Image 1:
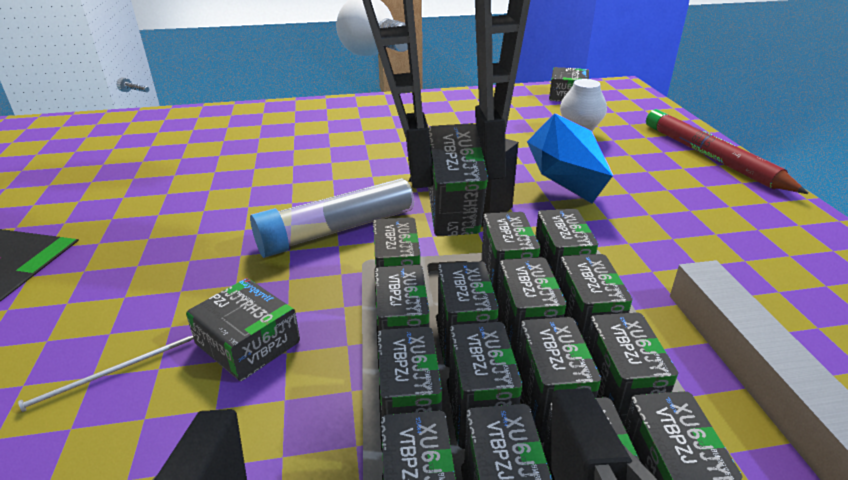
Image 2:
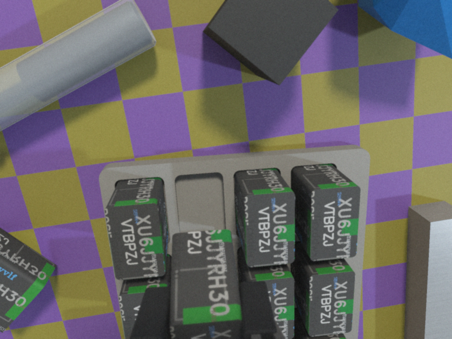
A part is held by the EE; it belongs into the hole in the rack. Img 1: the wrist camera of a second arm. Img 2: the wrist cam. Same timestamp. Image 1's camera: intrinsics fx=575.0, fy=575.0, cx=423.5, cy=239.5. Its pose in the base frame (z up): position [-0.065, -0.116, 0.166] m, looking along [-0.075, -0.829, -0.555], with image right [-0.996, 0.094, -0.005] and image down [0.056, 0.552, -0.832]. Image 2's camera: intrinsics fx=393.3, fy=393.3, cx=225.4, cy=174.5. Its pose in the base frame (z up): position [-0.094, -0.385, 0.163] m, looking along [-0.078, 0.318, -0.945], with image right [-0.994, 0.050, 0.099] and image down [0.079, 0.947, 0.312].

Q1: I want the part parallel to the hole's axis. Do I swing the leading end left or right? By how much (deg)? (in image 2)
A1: left, 2 degrees
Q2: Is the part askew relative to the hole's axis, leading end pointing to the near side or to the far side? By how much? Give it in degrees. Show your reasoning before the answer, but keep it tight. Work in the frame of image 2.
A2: If it were straight, the part would be seen about 31° from end-on
It's seen about 51° from end-on
Its back end leans 51 - 31 = 20° to the far side, so its leading end points to the near side
Answer: near side, 20 degrees
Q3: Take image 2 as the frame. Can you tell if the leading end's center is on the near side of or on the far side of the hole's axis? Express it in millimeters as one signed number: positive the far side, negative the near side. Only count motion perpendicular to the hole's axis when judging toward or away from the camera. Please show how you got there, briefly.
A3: Image 2: leading end at (204, 261), hole at (201, 208)
Image 1: leading end at (453, 206), hole at (452, 282)
Let g be the gap along the axis, d the offset away from image 2's camera, and s the offset to the right in image 2
s ≈ -0.9 mm
In image 2 it looks 17.6 mm out along the axis: 0.39 g + 0.92 d + 0.01 s = 17.6
In image 1 it looks 30.8 mm out along the axis: 0.79 g - 0.6 d + 0.1 s = 30.8
Solving: g = 40.6 mm, d = 1.9 mm
Answer: 1.9
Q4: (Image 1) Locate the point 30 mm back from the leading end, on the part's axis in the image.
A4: (456, 153)
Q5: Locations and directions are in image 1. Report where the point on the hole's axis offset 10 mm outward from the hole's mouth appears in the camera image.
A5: (452, 264)
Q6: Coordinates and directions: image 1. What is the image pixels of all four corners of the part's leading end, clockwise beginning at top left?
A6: (427, 180), (470, 177), (481, 233), (434, 237)
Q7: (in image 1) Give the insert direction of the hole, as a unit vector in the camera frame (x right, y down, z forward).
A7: [0.01, 0.83, 0.55]
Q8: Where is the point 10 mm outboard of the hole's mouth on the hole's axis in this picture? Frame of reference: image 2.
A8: (202, 218)
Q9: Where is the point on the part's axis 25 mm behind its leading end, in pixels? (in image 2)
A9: (207, 332)
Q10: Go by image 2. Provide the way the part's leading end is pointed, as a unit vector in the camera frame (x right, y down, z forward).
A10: [-0.09, -0.62, 0.78]
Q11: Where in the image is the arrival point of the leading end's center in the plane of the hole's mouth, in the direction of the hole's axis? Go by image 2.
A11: (199, 212)
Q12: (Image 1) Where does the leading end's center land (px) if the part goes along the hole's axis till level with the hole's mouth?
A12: (451, 284)
